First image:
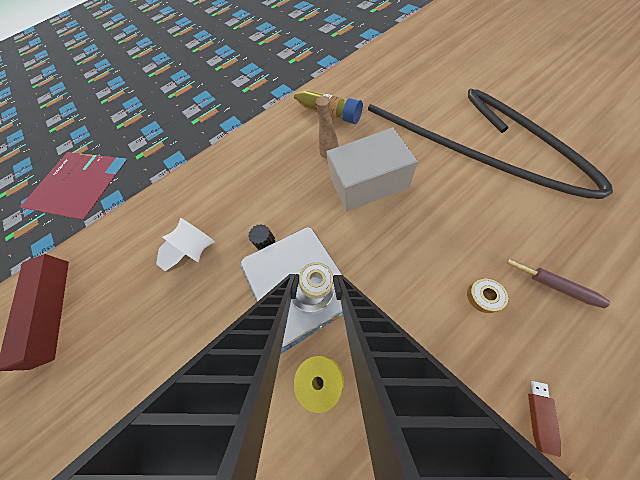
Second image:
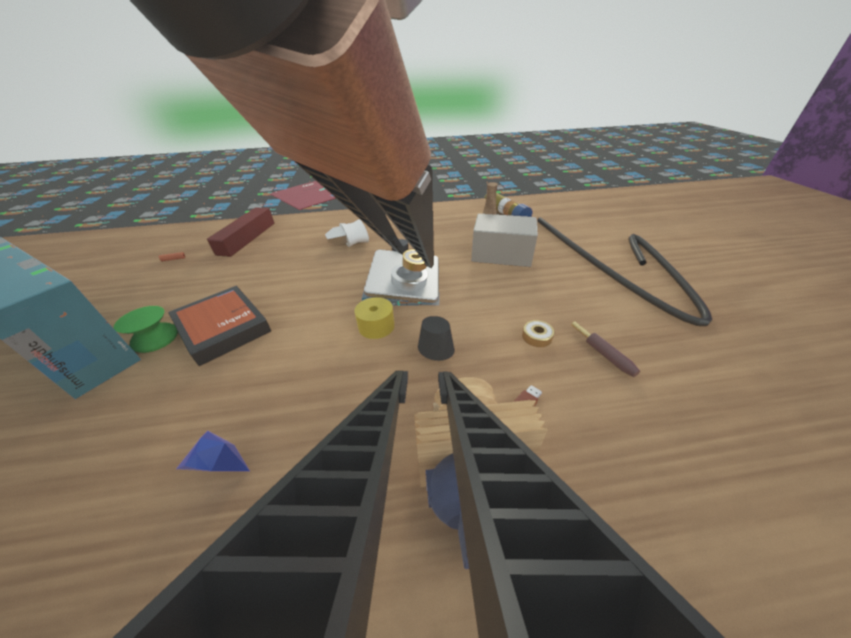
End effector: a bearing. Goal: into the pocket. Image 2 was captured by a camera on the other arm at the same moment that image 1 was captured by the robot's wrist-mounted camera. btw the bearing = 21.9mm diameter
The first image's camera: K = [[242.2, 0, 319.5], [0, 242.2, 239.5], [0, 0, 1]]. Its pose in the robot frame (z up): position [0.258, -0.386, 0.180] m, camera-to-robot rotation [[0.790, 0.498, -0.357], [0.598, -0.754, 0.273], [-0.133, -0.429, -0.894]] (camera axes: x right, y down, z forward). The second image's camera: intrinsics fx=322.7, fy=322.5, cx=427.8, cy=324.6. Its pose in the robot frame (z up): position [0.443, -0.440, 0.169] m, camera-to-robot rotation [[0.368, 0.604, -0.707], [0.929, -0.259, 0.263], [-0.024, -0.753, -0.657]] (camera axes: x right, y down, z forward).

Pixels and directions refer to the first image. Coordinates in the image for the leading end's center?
(315, 282)
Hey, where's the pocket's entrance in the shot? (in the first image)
(310, 288)
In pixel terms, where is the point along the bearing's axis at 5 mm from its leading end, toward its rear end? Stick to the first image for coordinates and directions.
(316, 279)
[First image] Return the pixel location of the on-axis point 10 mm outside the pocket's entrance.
(310, 283)
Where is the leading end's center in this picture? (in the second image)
(414, 264)
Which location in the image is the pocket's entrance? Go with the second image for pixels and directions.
(409, 272)
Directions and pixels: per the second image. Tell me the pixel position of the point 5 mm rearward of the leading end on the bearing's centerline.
(415, 259)
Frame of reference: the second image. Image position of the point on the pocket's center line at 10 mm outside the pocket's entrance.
(410, 262)
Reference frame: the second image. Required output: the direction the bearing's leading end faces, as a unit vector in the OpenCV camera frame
[-0.15, 0.73, 0.67]
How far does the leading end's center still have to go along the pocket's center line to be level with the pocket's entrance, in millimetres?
9.5 mm
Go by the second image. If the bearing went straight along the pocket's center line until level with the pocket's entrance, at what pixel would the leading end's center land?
(413, 273)
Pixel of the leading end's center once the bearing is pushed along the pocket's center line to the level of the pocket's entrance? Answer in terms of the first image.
(316, 286)
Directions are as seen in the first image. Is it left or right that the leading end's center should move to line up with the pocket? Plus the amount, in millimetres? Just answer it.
3.8 mm left
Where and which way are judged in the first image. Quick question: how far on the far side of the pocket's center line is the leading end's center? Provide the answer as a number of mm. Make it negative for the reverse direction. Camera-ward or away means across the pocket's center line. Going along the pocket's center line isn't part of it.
0.2
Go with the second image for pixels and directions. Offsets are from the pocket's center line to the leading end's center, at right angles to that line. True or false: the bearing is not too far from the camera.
True
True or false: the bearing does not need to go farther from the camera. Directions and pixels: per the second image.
False
